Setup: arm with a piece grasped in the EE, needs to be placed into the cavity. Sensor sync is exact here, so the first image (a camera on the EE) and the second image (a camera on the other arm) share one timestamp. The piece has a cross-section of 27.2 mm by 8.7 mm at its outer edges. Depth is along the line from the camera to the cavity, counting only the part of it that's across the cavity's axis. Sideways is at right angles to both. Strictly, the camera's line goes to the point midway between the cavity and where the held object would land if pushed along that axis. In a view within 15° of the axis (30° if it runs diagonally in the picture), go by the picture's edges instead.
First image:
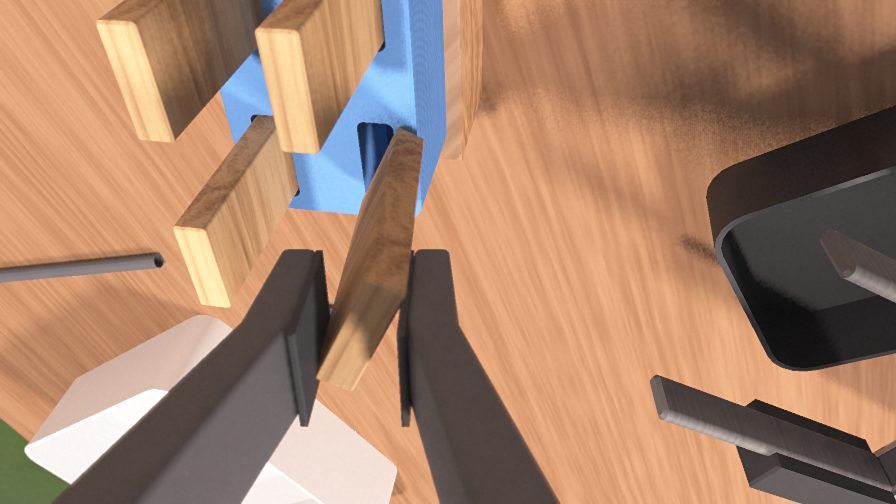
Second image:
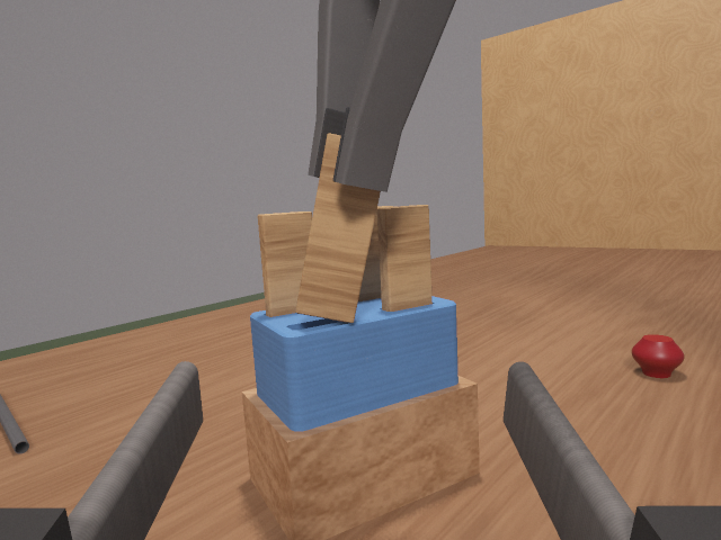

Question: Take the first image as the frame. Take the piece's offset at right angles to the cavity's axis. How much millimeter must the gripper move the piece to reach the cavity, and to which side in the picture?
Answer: 4 mm to the left
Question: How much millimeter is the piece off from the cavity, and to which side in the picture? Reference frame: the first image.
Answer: 4 mm to the right
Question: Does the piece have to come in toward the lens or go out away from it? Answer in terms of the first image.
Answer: out
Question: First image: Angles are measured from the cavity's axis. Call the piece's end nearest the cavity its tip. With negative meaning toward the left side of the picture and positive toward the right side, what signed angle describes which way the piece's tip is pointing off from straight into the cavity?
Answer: -4°
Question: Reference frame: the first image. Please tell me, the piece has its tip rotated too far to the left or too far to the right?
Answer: Too far to the left.
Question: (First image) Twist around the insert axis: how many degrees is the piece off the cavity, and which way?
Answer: 27°, clockwise
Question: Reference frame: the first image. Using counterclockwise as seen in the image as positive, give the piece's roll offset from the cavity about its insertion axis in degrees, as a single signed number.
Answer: -27
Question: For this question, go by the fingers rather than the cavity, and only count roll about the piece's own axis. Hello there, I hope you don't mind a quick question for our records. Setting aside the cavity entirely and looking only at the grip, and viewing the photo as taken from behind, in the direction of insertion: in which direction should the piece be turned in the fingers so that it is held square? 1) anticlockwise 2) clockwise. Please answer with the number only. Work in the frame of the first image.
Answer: 1
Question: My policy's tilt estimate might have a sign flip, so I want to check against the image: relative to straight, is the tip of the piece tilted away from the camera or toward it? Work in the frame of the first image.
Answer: The tip is tilted away from the camera.
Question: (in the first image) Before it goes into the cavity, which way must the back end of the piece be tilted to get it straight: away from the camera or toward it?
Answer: The back end must be tilted 14° away from the camera.
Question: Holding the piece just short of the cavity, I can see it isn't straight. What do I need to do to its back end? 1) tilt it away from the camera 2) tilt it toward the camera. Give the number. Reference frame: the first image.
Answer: 1
